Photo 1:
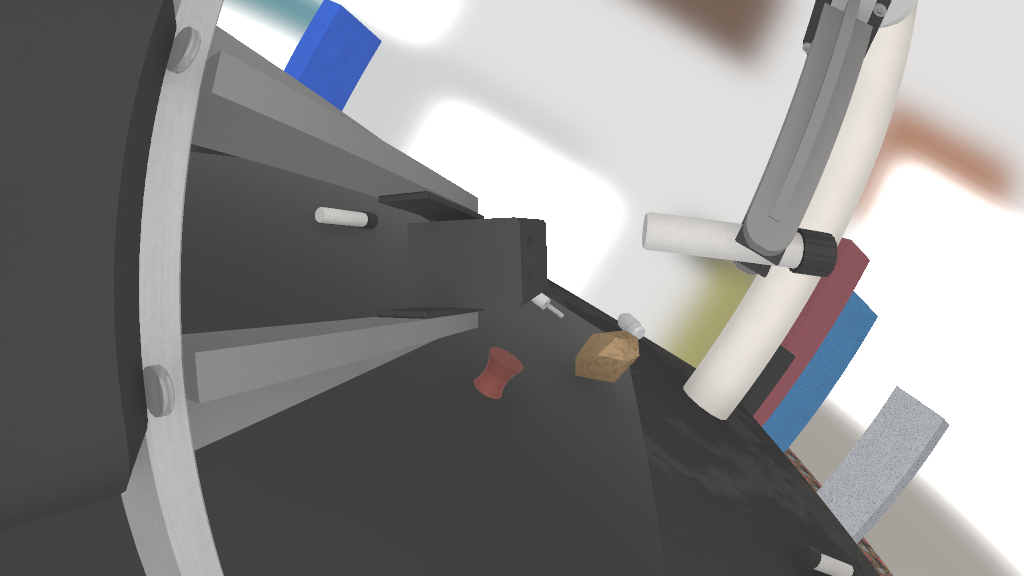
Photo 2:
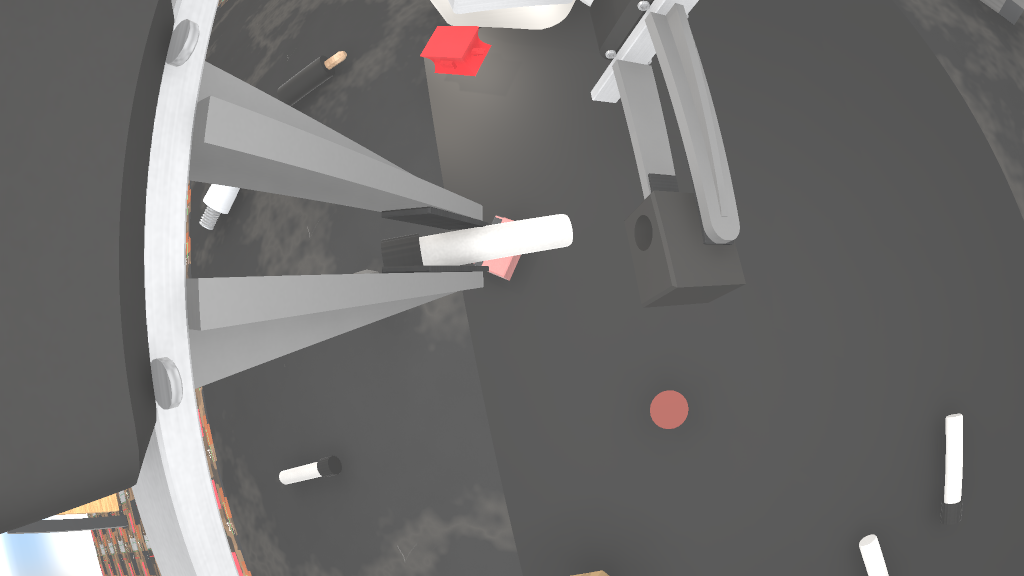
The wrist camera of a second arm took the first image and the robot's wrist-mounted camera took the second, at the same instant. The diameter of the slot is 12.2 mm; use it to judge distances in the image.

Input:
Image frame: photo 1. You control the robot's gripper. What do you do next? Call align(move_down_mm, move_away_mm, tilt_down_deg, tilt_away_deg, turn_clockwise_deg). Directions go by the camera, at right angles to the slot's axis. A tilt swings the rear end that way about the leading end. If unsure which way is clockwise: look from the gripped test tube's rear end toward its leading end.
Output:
align(6.6, -1.9, -7, -6, 0)
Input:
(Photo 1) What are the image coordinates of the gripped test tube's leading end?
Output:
(644,230)
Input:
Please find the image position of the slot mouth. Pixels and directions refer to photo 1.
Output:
(530,258)
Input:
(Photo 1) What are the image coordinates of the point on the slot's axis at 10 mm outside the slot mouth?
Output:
(567,257)
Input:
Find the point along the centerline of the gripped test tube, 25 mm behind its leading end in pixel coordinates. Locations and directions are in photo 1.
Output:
(735,241)
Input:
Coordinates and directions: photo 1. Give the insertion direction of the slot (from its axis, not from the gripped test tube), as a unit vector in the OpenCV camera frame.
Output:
[-0.96, 0.00, 0.28]
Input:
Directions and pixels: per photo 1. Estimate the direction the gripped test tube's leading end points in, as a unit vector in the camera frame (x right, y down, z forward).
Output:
[-0.98, -0.10, 0.16]
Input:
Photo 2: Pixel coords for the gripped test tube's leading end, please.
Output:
(567,229)
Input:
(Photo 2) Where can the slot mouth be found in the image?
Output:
(643,232)
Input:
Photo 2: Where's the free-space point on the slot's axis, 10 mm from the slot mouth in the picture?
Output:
(617,232)
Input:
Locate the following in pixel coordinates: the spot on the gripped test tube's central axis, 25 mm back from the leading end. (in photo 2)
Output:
(485,243)
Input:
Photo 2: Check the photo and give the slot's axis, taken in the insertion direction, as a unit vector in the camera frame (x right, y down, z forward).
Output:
[0.97, -0.04, 0.23]
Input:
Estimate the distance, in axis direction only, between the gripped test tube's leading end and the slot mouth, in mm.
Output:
30.0
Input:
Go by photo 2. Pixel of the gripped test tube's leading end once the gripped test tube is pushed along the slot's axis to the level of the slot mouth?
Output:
(653,230)
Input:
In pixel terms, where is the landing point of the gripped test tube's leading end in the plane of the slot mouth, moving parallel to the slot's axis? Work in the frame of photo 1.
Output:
(531,233)
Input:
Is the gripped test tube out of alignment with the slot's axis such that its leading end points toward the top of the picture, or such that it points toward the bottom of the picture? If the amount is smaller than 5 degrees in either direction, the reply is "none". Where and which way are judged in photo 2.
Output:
up
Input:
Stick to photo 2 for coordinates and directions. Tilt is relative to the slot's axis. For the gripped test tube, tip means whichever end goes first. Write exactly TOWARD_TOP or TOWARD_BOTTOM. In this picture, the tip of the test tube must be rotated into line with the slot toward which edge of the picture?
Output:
TOWARD_BOTTOM
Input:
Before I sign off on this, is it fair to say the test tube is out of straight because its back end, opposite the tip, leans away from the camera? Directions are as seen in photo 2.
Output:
Yes
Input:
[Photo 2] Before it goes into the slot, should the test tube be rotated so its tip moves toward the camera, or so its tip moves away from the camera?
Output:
It should be rotated so its tip moves away from the camera.
